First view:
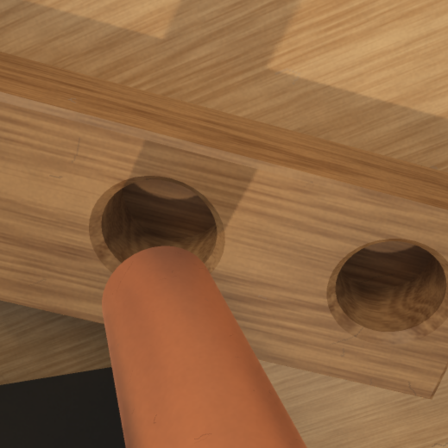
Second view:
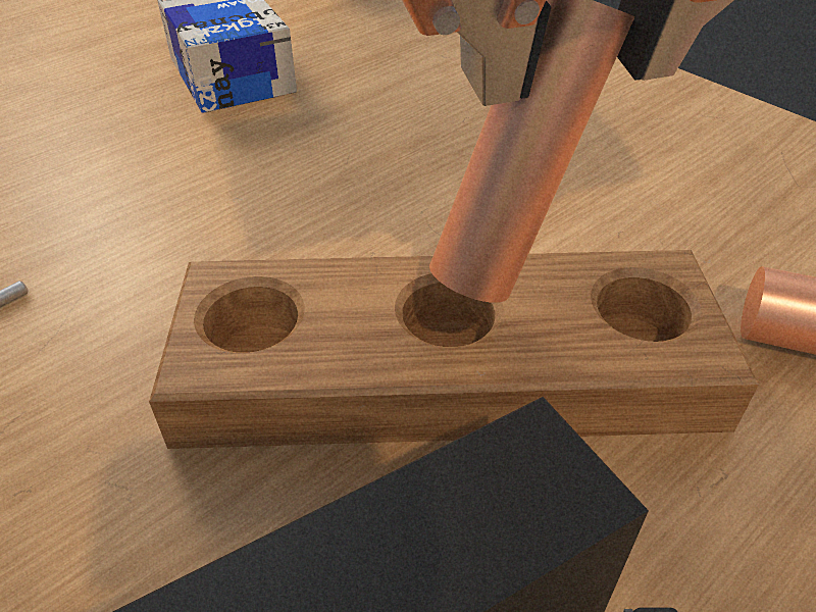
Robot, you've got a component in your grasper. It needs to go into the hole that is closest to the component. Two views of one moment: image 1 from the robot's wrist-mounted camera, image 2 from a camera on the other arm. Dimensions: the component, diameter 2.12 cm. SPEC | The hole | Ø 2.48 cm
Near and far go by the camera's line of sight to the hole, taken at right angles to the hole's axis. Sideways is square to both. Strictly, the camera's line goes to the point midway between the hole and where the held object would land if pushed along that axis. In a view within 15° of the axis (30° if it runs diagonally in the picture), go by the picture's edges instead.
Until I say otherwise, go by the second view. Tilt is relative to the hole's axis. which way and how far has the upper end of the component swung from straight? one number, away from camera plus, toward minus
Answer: +18°

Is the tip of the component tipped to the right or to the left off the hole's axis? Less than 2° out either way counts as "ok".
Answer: Left

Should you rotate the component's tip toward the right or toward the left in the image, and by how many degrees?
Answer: Toward the right, 17°

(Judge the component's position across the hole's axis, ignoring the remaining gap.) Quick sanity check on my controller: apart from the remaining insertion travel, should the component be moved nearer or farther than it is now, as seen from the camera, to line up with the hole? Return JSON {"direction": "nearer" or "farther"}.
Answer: {"direction": "farther"}
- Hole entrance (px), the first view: [157, 235]
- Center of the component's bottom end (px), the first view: [158, 297]
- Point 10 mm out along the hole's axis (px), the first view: [145, 264]
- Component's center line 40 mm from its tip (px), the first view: [207, 432]
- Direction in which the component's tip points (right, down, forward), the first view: [-0.38, -0.20, 0.90]
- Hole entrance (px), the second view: [448, 307]
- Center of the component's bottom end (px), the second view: [469, 279]
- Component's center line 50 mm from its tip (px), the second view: [551, 83]
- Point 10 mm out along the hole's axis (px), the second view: [450, 279]
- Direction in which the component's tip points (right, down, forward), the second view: [-0.32, 0.84, 0.43]
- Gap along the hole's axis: 13 mm
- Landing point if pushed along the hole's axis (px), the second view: [466, 318]
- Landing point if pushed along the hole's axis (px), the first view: [173, 256]

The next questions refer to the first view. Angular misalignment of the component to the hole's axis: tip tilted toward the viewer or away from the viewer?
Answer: Away

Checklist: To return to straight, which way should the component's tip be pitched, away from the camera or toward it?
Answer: The tip should be pitched 18° toward the camera.
